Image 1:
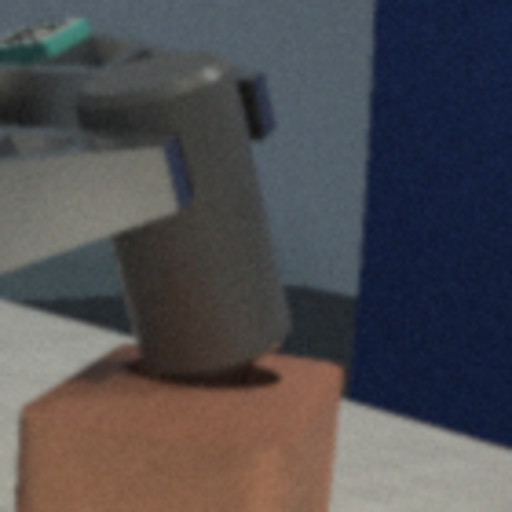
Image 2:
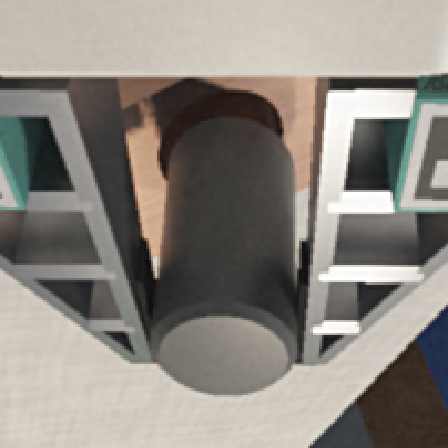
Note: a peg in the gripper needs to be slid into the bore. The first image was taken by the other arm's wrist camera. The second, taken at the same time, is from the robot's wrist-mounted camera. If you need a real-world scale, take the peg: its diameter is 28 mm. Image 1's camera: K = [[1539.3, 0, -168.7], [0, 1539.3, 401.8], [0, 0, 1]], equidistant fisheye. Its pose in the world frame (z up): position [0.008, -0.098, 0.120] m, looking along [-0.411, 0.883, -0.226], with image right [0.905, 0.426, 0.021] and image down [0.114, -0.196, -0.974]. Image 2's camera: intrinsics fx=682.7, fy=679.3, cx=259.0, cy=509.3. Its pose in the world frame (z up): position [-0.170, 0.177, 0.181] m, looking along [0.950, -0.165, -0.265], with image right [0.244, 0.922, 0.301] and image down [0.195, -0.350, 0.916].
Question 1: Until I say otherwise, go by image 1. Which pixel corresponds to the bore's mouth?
[202, 372]
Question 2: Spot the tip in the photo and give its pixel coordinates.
[217, 347]
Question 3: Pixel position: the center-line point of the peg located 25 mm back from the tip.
[186, 218]
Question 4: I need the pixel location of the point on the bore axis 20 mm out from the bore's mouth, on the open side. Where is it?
[209, 262]
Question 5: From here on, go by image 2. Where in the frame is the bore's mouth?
[221, 148]
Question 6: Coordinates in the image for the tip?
[232, 170]
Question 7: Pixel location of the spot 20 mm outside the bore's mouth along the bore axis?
[248, 220]
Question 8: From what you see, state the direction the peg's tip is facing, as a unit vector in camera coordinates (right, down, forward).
[0.02, -0.91, 0.42]
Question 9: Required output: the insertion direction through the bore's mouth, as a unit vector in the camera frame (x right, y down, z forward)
[-0.30, -0.92, 0.26]
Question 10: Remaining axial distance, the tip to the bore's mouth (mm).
4.7 mm
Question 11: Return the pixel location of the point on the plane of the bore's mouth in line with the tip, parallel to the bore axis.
[226, 154]
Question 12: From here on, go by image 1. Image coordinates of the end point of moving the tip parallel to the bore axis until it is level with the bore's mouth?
[215, 372]
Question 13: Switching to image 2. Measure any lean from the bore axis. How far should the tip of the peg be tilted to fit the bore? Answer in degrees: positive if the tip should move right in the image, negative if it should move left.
-16°
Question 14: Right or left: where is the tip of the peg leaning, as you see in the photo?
right
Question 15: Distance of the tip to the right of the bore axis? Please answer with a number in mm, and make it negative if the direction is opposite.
0.6
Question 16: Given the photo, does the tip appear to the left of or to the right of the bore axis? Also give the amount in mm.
right, 0.6 mm
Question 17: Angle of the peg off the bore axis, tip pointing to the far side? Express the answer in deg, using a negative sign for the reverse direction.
13
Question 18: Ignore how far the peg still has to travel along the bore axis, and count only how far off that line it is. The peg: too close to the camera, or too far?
Too far
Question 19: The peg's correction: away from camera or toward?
Toward the camera.
